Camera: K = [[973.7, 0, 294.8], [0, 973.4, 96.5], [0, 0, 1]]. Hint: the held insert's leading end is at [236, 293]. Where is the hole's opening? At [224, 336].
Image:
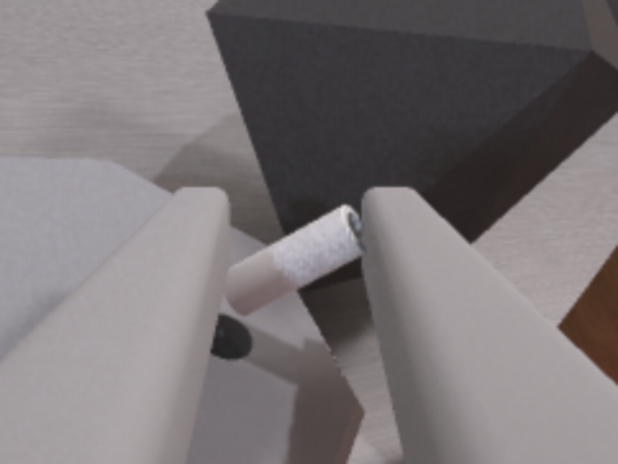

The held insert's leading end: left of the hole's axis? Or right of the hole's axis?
Left
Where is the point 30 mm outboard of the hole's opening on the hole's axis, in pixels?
[313, 153]
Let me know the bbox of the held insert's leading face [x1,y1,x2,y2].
[220, 270, 251, 316]
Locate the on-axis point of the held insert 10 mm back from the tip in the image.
[300, 258]
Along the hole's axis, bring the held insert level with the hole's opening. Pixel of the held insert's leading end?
[220, 324]
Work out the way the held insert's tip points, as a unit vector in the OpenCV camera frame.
[-0.81, 0.49, 0.32]
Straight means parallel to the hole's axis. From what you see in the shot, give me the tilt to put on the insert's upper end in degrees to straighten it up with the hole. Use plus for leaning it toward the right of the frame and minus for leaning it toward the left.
-32°
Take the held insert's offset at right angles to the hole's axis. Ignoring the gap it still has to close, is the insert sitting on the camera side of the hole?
No
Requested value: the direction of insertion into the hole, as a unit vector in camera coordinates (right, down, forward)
[-0.37, 0.80, 0.47]
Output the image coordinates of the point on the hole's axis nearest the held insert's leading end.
[239, 304]
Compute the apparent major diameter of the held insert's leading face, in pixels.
50
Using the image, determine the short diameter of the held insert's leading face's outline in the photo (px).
23
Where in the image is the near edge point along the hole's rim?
[214, 355]
